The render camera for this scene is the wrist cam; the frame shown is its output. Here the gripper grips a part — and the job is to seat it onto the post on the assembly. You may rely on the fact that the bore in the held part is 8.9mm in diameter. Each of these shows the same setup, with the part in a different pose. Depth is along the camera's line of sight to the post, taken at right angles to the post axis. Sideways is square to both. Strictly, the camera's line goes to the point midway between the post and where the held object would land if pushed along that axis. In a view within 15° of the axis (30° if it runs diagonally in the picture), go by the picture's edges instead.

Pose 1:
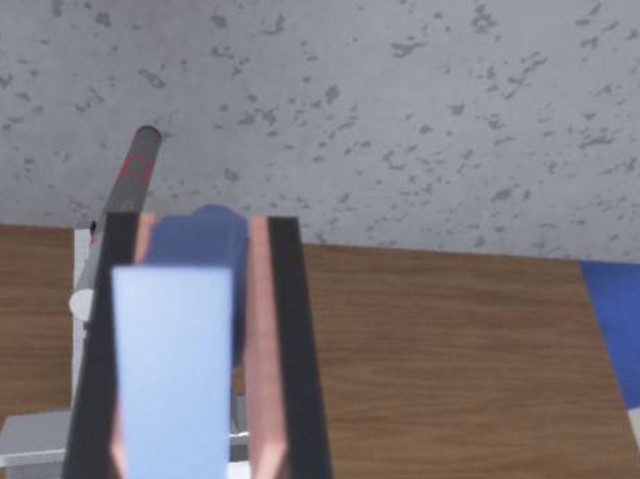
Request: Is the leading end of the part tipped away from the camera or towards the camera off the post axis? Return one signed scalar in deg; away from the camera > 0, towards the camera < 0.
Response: 13
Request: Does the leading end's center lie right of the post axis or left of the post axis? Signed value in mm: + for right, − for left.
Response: 22.1
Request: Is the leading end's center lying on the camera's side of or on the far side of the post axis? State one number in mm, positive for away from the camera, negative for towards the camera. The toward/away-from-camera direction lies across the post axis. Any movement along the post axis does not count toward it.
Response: -25.8
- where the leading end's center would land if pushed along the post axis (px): [214, 224]
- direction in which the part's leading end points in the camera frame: [-0.04, -0.29, 0.95]

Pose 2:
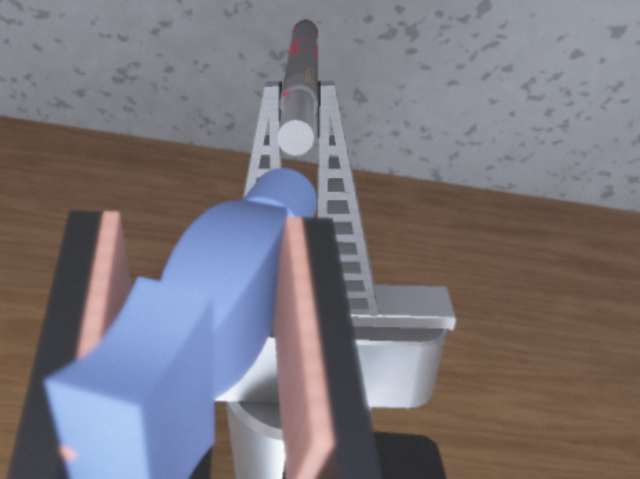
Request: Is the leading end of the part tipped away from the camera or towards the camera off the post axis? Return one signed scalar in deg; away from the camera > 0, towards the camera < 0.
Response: 0
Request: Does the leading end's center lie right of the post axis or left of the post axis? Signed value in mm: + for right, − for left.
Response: -1.0
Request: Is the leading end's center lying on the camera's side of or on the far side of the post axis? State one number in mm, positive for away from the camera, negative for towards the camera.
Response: 0.9
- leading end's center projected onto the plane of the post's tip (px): [291, 141]
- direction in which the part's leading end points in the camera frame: [0.29, -0.53, 0.80]

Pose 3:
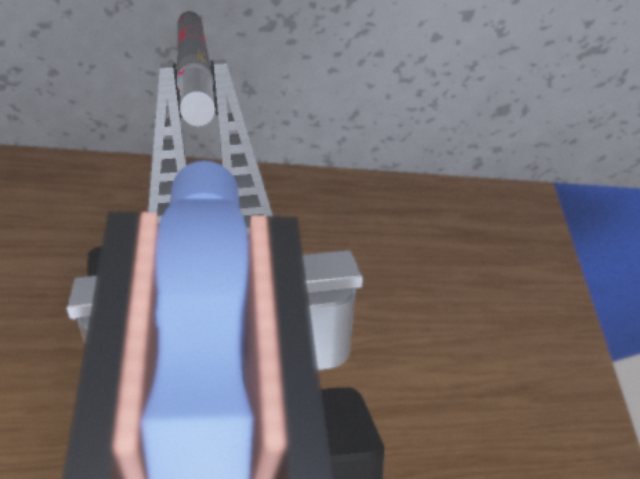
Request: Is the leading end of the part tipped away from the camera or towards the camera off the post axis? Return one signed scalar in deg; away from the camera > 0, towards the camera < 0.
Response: -2
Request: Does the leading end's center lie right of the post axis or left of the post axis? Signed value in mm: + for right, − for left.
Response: 0.1
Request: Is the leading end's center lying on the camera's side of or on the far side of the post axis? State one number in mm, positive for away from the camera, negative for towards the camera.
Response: 3.7
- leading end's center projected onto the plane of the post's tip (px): [199, 123]
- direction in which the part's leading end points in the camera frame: [-0.09, -0.58, 0.81]

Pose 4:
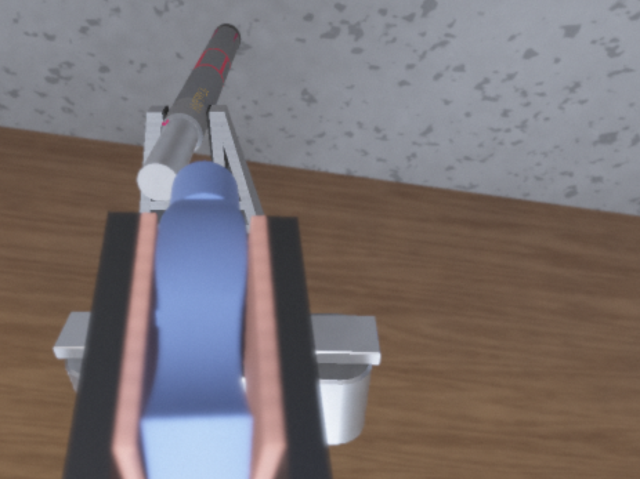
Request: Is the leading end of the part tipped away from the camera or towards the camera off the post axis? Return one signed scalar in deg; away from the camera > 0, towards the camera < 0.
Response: 4
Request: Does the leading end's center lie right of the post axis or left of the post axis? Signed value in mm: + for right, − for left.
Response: 9.1
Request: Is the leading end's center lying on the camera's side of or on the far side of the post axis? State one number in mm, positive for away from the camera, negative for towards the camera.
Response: -6.8
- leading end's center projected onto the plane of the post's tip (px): [210, 173]
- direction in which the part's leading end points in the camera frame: [-0.09, -0.58, 0.81]

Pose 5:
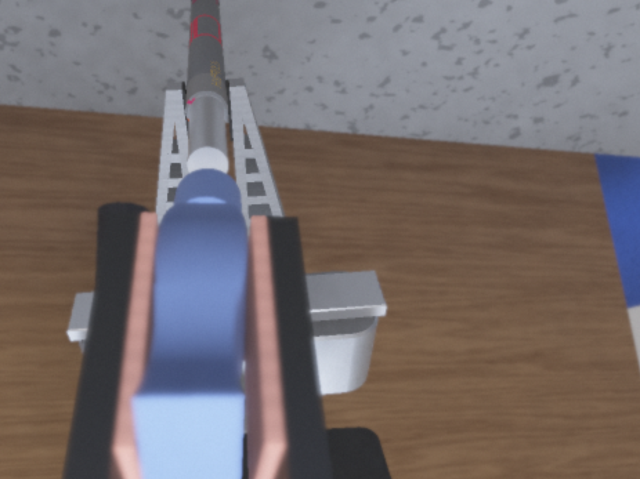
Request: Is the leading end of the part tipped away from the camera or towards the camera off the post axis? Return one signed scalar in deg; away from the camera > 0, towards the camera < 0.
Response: 9
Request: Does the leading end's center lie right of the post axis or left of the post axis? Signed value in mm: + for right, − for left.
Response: 0.0
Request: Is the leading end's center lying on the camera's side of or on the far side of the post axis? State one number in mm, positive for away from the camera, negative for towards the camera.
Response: 0.0
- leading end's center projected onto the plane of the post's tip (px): [207, 165]
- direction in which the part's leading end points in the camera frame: [-0.07, -0.54, 0.84]

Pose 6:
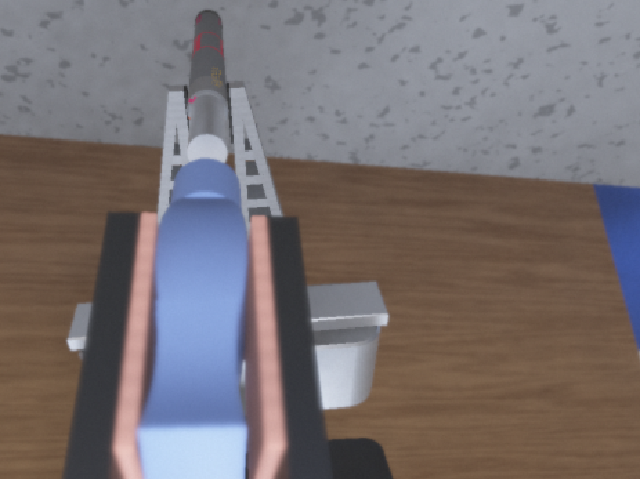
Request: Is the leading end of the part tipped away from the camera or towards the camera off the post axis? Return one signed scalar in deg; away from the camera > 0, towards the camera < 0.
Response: 0
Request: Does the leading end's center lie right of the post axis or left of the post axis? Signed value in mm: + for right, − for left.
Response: 0.0
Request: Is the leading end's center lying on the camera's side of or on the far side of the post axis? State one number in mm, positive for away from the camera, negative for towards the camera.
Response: 0.0
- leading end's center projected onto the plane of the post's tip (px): [207, 153]
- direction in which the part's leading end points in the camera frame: [-0.07, -0.60, 0.80]

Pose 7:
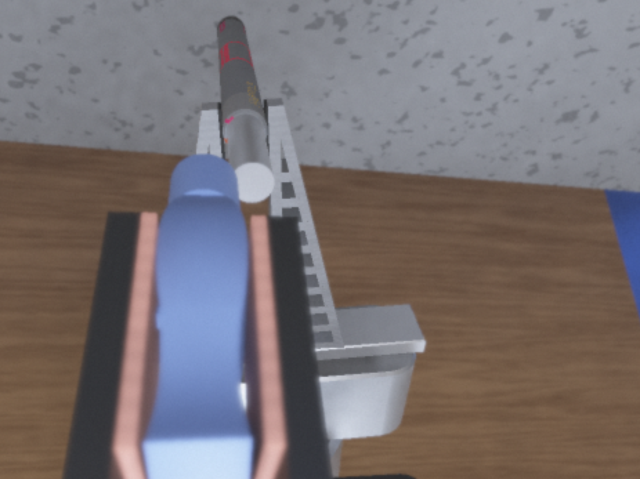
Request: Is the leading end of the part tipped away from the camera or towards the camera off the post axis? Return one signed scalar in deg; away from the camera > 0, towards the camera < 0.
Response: -2
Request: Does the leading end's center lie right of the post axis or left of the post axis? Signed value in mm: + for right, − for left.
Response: -9.2
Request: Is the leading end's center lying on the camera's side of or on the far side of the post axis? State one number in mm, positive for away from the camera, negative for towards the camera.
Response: -1.2
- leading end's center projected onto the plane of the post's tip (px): [204, 180]
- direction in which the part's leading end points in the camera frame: [-0.08, -0.63, 0.77]

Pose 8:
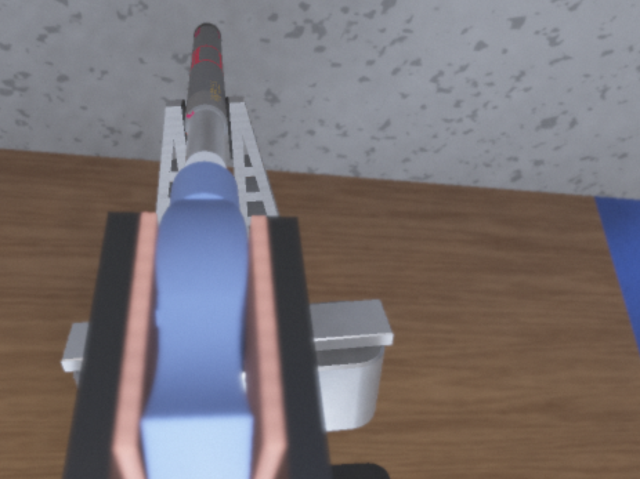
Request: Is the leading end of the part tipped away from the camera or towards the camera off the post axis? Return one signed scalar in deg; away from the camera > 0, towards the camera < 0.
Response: 0
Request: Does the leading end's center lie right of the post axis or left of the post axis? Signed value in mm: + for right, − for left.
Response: 0.0
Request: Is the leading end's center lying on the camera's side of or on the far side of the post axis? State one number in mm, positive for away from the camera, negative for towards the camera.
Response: 0.0
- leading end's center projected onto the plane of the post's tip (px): [205, 171]
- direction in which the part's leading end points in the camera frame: [-0.09, -0.58, 0.81]
